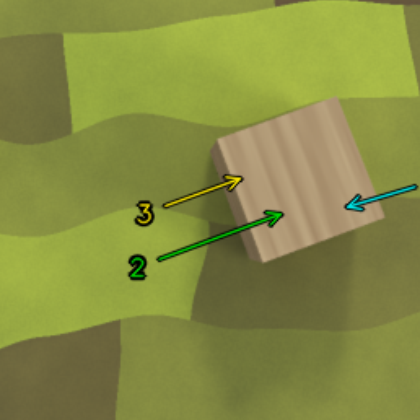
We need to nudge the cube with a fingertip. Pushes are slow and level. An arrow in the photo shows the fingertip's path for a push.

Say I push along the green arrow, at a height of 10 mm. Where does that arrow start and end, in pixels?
From (159, 259) to (280, 214)

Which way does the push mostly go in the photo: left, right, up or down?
right

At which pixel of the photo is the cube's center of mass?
(290, 181)

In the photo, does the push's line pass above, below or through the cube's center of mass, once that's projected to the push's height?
Below it

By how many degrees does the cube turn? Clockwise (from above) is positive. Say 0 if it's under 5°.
-28
